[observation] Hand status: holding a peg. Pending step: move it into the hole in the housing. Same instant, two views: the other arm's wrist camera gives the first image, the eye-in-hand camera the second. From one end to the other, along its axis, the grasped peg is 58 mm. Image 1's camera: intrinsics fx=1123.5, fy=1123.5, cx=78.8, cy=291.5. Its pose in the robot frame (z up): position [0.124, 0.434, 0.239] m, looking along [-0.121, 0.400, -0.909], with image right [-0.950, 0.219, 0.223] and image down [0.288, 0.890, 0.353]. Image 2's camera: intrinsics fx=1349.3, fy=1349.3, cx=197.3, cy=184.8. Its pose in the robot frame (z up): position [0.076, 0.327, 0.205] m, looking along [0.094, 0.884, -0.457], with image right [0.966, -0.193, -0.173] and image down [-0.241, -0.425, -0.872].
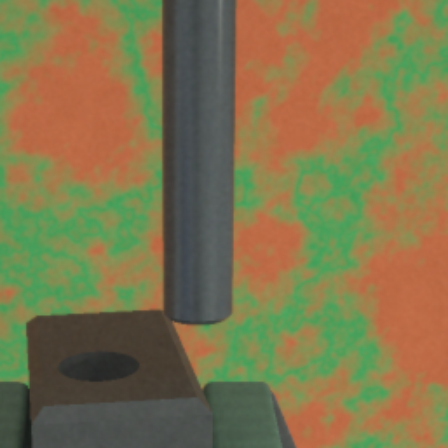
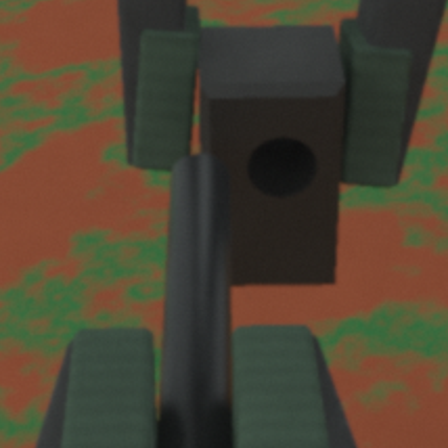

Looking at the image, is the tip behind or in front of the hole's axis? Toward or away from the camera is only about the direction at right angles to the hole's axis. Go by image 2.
In front

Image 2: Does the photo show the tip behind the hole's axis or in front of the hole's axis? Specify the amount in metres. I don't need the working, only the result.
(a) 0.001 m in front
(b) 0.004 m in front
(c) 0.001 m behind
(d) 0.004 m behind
b

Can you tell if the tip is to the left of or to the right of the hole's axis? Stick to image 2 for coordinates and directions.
Left

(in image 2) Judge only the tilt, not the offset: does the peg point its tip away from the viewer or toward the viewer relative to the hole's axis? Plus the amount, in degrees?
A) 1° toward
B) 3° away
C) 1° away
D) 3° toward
D

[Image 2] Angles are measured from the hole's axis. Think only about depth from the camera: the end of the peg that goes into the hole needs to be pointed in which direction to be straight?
Away from the camera
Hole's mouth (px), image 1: [98, 366]
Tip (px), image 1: [197, 317]
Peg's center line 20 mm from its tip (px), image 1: [198, 151]
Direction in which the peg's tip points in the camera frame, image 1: [0.02, 0.97, 0.25]
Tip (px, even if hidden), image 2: [200, 175]
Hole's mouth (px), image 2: [282, 167]
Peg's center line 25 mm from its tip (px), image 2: [197, 288]
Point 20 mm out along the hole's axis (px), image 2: [290, 245]
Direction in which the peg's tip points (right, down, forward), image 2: [0.01, -0.57, 0.82]
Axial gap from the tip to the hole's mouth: 0.007 m
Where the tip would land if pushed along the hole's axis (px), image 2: [200, 151]
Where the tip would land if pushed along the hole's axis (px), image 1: [197, 369]
